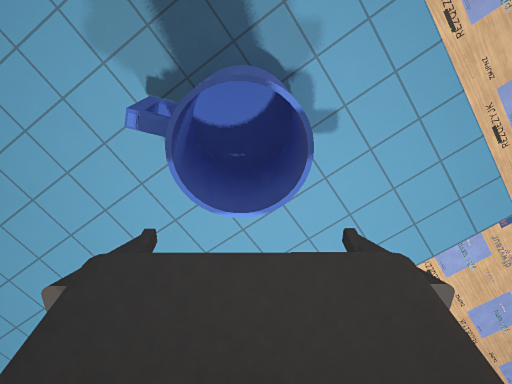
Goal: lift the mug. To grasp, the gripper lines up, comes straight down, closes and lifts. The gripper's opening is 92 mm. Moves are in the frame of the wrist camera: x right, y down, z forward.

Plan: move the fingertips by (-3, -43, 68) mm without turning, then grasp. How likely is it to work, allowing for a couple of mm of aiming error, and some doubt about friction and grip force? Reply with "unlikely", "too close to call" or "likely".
too close to call

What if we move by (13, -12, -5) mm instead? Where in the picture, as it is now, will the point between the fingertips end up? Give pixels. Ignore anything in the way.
(277, 210)

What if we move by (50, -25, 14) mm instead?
(343, 185)

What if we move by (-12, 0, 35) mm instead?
(231, 227)

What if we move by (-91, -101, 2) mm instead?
(68, 33)
